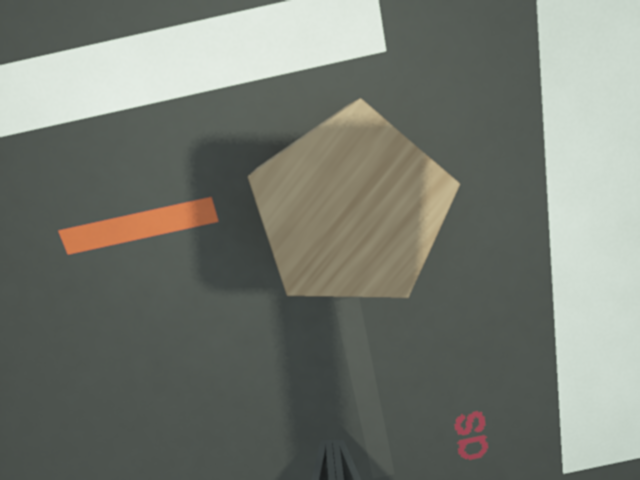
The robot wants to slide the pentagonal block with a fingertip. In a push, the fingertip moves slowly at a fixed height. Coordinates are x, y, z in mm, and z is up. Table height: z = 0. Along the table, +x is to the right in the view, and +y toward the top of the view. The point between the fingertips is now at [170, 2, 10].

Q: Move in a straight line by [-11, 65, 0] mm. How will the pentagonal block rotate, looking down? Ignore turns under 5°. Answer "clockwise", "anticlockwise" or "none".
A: clockwise

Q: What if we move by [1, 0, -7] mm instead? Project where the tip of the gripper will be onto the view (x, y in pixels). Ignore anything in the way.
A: [331, 438]
